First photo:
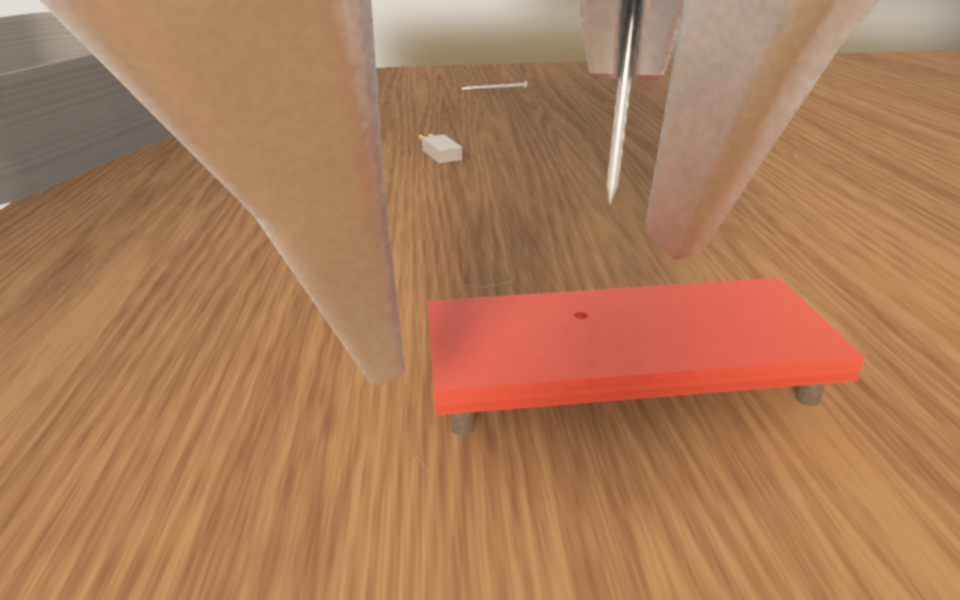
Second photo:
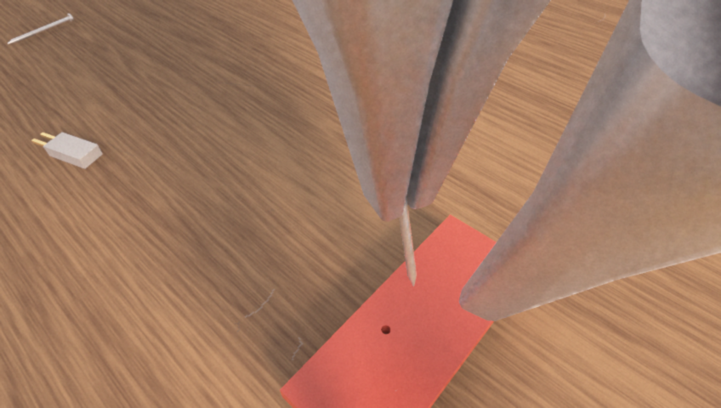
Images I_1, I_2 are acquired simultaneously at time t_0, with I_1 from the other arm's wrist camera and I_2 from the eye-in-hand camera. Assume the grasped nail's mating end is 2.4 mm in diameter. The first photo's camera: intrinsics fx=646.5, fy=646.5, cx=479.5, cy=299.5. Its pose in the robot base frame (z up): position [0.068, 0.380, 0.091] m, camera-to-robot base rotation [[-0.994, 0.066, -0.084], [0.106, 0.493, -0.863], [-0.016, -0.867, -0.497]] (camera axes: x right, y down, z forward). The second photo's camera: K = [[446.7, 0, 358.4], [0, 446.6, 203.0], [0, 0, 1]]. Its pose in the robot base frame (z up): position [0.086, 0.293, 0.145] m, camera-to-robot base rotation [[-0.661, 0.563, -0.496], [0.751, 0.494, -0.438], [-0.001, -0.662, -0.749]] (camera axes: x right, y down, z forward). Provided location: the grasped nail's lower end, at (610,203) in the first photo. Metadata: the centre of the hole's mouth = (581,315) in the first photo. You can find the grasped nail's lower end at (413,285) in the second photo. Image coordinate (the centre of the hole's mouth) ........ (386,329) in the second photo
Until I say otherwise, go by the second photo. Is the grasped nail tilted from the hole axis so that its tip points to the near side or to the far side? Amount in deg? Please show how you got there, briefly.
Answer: If it were straight, the grasped nail would be seen about 32° from end-on
It's seen about 50° from end-on
Its upper end leans 50 - 32 = 18° to the far side, so its tip points to the near side
So: 18° to the near side
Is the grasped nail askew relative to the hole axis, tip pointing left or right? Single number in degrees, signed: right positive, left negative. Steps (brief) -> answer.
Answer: Tip at (413,285)
20 mm back along its center line: (404,221)
If it were straight, that would be at (421,239)
The difference has a component of 19.0 px left
At about 4.3 px/mm, that's 19.0 / 4.3 = 4.4 mm
Its upper end leans asin(4.4 / 20) = 13° that way, so its tip points right
So: 13
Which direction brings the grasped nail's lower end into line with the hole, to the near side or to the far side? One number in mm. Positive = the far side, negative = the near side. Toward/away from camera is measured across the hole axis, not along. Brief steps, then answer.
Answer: The second photo: tip at (413,285), hole at (386,329)
The first photo: tip at (610,203), hole at (581,315)
Let g be the gap along the axis, d the offset away from the second photo's camera, and s the offset to the right in the second photo
s ≈ 6.1 mm
In the second photo it looks 11.9 mm out along the axis: 0.44 g + 0.9 d - 0.04 s = 11.9
In the first photo it looks 22.5 mm out along the axis: 0.86 g + 0.38 d - 0.35 s = 22.5
Solving: g = 28.9 mm, d = -0.7 mm
So: 0.7
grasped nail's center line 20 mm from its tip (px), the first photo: (622,98)
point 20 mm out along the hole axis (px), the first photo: (586,234)
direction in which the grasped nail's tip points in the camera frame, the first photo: [-0.09, 0.98, 0.15]
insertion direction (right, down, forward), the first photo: [0.02, 0.87, 0.50]
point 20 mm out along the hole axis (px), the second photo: (389,297)
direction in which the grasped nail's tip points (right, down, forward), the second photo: [0.17, 0.86, 0.48]
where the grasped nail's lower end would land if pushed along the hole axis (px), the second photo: (405,334)
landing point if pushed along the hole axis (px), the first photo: (598,327)
